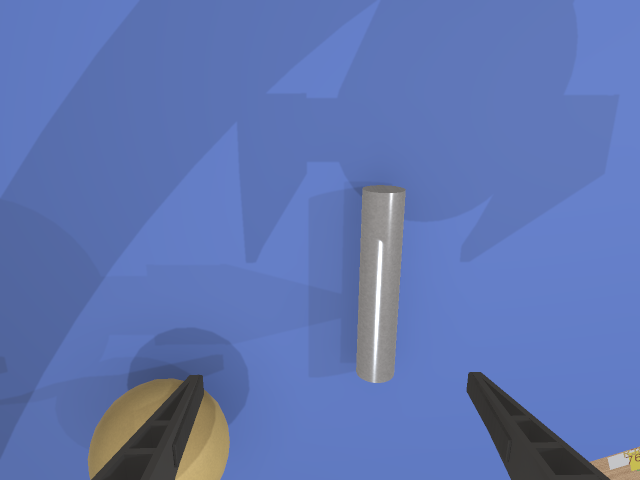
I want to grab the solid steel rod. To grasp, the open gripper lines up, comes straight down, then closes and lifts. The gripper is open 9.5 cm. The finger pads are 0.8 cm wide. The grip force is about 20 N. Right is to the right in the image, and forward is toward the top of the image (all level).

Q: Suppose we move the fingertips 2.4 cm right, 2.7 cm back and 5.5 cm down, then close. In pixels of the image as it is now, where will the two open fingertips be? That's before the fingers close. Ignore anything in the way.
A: (280, 364) and (471, 362)

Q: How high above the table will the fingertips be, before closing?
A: 0.8 cm

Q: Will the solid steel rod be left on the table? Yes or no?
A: No

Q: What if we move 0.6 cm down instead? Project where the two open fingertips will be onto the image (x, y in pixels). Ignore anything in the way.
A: (207, 374) and (461, 371)

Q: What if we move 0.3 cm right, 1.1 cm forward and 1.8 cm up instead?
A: (198, 388) and (500, 385)

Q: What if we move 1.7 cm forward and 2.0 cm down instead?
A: (211, 316) and (453, 314)
